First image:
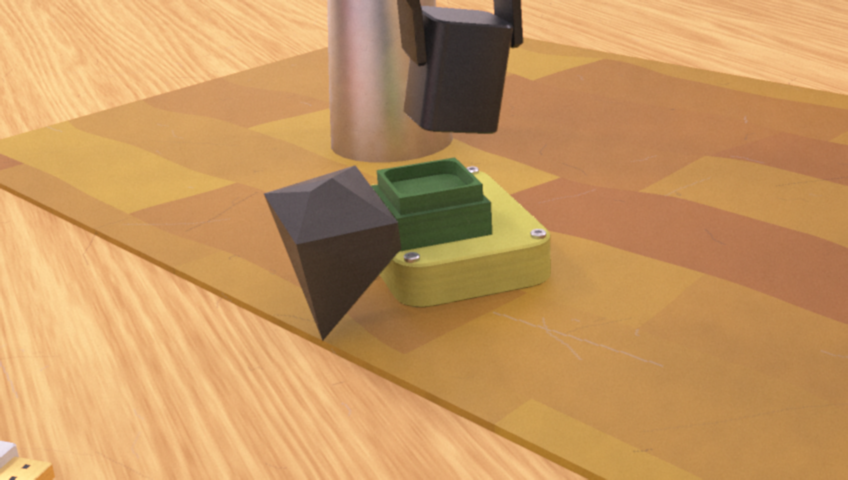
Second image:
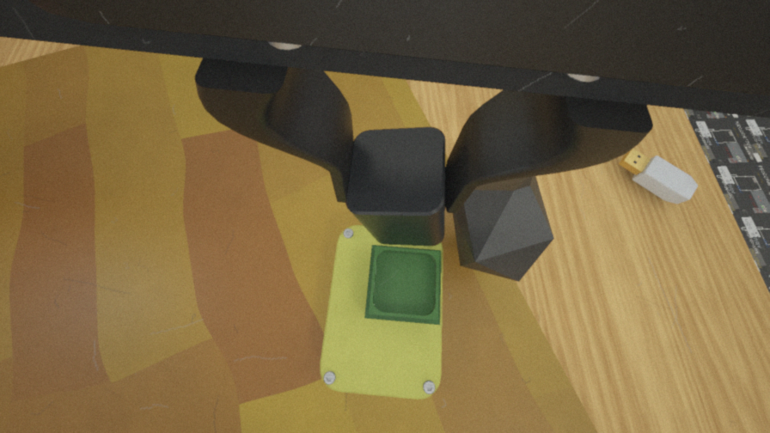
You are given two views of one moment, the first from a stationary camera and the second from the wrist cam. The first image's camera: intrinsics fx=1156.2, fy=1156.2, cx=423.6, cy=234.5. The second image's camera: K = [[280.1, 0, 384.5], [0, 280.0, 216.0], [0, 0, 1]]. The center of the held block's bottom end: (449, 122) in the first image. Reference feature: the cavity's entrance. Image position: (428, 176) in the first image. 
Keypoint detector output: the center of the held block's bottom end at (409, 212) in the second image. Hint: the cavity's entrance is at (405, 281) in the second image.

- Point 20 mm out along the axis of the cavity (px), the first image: (424, 120)
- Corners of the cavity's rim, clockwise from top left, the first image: (380, 170), (452, 158), (478, 183), (402, 196)
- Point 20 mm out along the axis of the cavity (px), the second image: (408, 276)
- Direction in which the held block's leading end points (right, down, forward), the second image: [0.20, 0.33, 0.92]
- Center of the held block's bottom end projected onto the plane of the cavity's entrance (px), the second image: (405, 231)
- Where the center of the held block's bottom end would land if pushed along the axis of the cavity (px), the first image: (453, 198)
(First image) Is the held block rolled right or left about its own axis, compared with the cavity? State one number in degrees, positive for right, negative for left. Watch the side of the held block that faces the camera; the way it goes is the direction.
0
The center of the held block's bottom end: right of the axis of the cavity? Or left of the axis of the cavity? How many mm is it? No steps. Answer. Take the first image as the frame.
7.9 mm right
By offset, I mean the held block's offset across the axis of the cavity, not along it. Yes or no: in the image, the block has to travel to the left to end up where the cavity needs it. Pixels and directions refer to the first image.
Yes
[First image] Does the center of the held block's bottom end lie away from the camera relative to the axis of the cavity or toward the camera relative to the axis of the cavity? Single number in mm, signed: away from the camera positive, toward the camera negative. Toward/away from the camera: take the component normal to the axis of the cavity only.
-21.3
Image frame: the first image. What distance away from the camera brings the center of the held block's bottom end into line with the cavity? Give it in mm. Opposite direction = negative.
21.3
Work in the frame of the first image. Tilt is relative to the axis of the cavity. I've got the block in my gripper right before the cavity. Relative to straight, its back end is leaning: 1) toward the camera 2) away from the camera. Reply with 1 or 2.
2
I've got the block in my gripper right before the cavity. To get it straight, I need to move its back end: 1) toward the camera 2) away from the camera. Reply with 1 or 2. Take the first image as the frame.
1
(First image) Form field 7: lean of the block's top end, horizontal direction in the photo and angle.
Right, 11°
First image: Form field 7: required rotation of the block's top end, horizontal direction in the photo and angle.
Left, 11°
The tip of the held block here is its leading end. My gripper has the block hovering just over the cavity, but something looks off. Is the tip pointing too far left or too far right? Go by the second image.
Too far right.
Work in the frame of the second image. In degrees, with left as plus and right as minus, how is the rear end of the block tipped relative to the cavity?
+11°
